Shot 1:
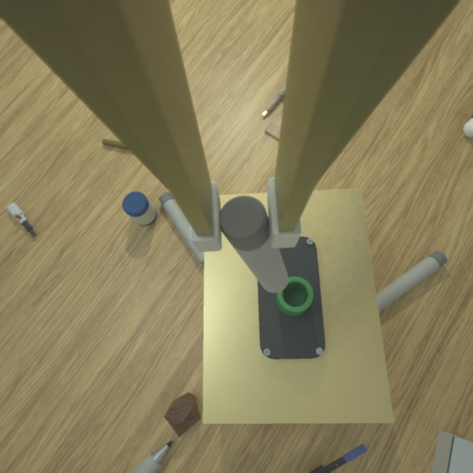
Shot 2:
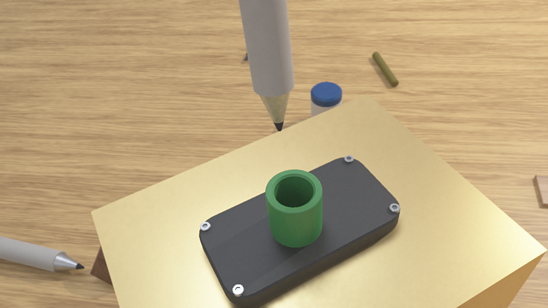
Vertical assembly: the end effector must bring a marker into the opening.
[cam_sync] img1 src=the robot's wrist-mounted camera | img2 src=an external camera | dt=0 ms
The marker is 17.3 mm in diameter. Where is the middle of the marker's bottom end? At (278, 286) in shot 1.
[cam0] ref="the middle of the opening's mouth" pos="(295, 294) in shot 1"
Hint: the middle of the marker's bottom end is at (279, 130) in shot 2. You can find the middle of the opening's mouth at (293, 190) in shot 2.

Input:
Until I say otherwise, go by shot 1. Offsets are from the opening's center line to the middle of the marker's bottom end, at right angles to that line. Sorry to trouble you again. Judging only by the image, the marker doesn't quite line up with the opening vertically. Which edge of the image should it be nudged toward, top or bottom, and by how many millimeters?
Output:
Bottom, 1.9 mm
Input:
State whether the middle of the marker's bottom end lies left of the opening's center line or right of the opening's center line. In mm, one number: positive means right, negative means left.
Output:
-13.7
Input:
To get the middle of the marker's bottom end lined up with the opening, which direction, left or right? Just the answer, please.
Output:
Right
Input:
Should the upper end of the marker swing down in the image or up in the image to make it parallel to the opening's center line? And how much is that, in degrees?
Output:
Down, 1 degree
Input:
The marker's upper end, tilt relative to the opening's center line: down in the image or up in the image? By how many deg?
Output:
Up, 1 degree
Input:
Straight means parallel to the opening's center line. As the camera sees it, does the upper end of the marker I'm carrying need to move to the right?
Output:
Yes
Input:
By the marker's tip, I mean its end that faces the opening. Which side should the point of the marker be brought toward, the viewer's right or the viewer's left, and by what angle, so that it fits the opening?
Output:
The viewer's left, 7°
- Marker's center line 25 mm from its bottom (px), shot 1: (274, 278)
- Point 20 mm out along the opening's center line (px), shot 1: (297, 289)
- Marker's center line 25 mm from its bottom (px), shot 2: (273, 81)
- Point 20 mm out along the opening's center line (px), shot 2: (291, 161)
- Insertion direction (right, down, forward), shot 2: [0.08, 0.69, 0.72]
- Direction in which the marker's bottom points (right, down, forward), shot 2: [0.11, 0.77, 0.63]
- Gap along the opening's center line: 26.4 mm
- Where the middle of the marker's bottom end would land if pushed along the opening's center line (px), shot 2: (283, 169)
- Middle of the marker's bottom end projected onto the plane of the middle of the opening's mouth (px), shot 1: (276, 291)
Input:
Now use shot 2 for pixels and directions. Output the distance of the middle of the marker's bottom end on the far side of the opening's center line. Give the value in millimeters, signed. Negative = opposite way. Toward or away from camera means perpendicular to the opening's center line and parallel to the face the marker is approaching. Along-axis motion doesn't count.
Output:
+13.2
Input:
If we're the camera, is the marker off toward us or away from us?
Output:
away from us
